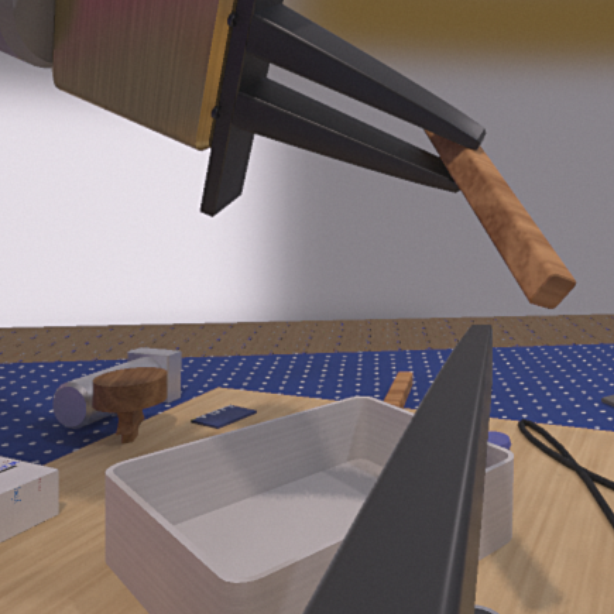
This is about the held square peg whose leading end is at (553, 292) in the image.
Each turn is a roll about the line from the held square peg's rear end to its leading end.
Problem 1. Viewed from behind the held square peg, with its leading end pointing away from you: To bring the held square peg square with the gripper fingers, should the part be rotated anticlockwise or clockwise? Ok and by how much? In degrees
Clockwise, 18.0 degrees
